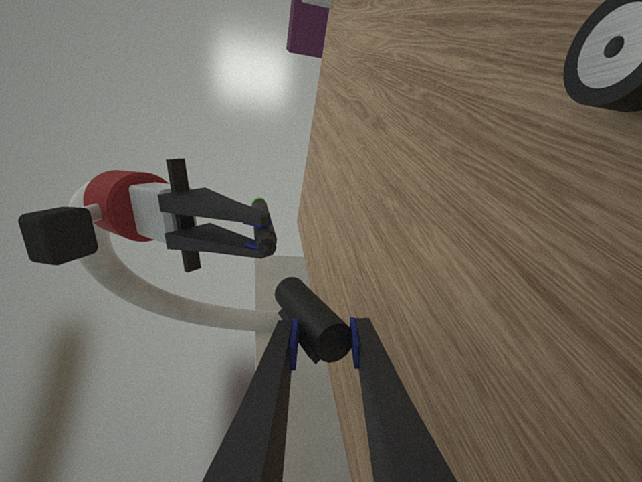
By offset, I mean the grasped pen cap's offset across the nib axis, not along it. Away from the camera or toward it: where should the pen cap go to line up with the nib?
Toward it
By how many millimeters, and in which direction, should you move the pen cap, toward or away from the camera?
9 mm toward the camera
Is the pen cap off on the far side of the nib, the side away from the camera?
Yes
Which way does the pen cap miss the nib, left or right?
right
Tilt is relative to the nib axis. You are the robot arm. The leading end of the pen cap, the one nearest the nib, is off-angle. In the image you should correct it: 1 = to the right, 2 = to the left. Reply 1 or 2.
1
